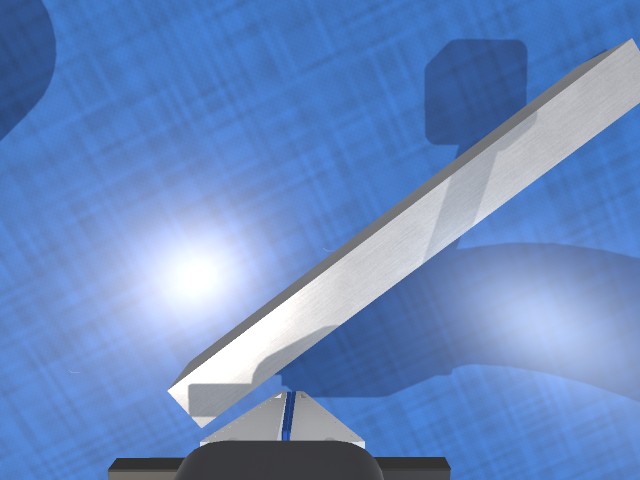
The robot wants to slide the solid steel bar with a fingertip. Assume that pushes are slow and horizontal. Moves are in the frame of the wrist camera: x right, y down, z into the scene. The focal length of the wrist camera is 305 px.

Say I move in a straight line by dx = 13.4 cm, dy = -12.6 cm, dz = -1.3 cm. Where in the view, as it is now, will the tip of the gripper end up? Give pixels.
(565, 152)

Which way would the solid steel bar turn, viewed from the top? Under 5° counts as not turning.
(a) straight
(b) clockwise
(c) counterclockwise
a
